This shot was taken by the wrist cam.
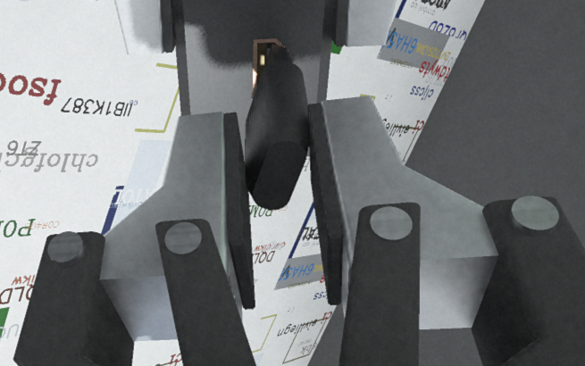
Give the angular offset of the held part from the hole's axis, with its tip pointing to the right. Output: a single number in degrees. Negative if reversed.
1

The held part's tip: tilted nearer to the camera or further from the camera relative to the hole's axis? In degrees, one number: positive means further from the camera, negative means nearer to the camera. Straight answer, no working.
8

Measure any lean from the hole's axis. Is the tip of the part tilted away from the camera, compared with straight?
Yes

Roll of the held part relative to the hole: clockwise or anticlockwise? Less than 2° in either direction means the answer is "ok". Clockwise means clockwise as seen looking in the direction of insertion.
Clockwise

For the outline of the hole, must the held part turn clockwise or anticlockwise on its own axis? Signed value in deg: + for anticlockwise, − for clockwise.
16
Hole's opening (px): (270, 76)
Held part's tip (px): (272, 79)
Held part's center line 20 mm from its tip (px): (275, 130)
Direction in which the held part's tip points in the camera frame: [0.13, -0.51, 0.85]
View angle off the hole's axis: 32°
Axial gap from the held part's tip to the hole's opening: 1.2 mm
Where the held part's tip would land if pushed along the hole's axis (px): (271, 76)
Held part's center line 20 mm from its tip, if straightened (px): (278, 145)
